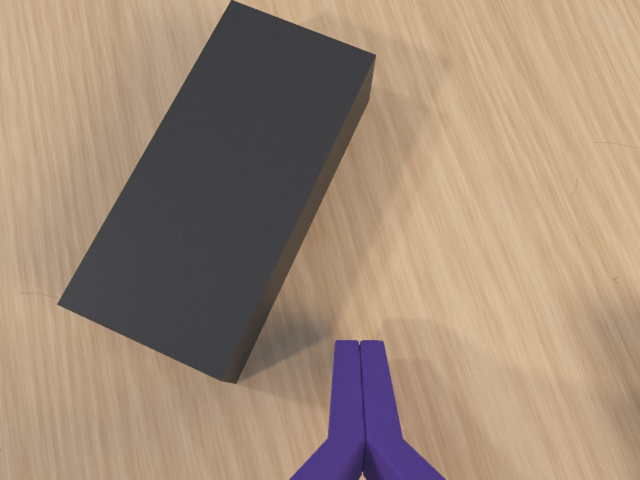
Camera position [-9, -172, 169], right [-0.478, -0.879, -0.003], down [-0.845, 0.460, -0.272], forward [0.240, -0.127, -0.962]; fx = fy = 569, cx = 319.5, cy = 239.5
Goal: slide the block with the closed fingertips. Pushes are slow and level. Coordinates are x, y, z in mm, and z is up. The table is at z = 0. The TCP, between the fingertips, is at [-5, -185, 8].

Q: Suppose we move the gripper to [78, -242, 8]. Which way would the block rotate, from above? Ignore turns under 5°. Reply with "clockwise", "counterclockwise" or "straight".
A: straight

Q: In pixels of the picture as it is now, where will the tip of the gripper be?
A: [383, 45]
